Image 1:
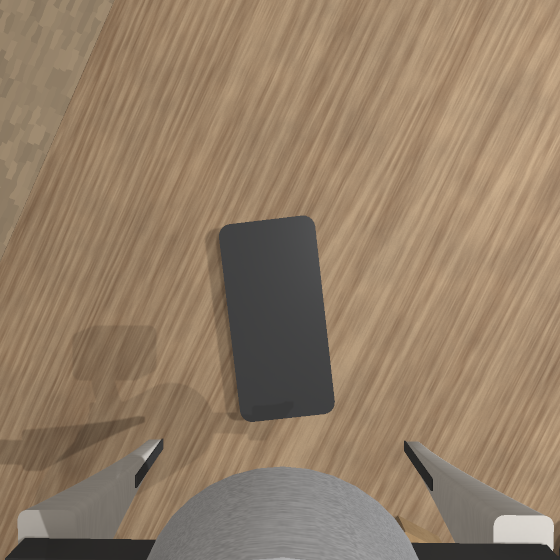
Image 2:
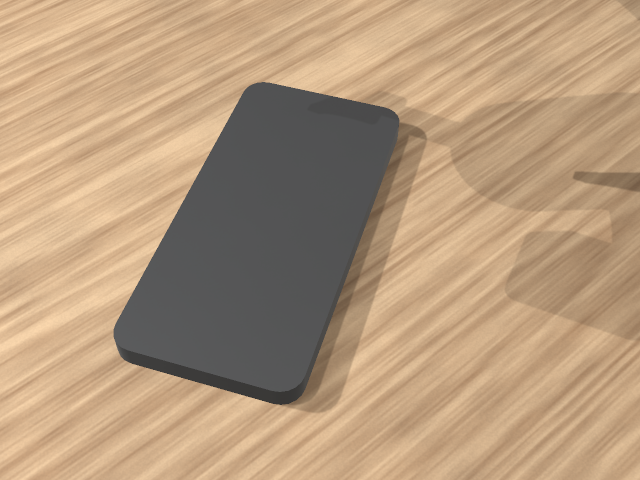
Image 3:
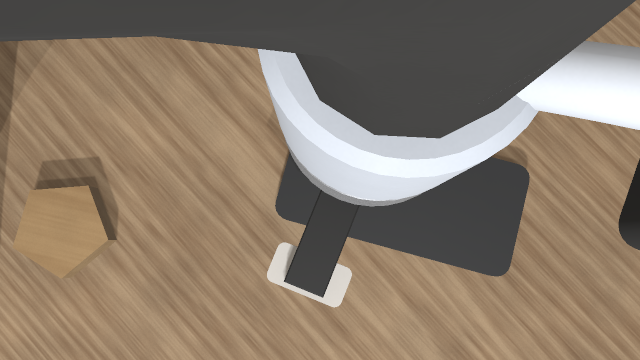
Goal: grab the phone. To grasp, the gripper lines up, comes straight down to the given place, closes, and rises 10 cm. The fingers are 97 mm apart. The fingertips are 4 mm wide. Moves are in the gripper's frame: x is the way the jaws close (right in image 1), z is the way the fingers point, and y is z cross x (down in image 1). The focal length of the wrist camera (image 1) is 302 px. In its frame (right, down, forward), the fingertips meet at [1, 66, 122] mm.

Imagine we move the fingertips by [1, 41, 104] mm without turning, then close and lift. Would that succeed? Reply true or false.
false
